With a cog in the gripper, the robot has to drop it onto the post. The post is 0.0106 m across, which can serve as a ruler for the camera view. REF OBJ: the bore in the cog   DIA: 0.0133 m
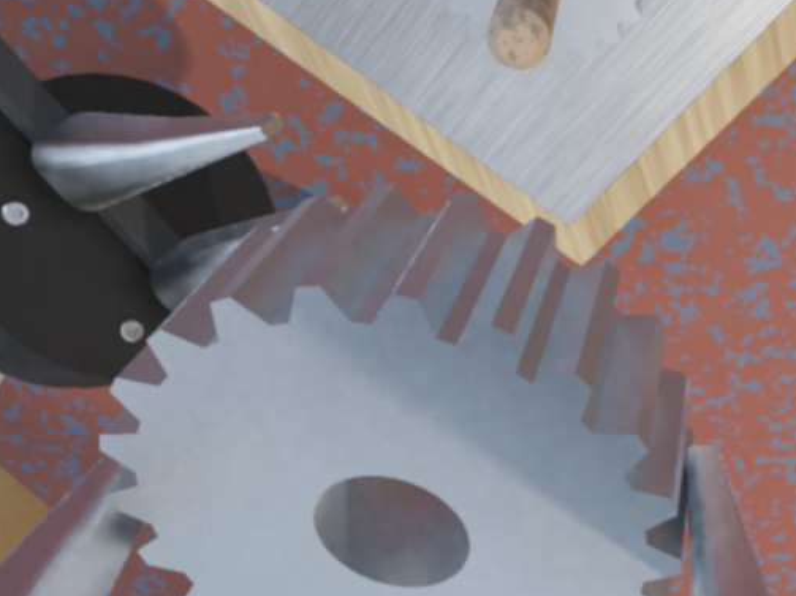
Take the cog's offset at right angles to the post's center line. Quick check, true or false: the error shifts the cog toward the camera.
False
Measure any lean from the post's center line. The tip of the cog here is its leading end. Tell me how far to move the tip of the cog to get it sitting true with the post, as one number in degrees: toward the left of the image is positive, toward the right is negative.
7°
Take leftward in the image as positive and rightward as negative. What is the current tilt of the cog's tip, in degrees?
-7°
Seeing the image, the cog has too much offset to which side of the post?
The right
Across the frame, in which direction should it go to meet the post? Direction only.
left
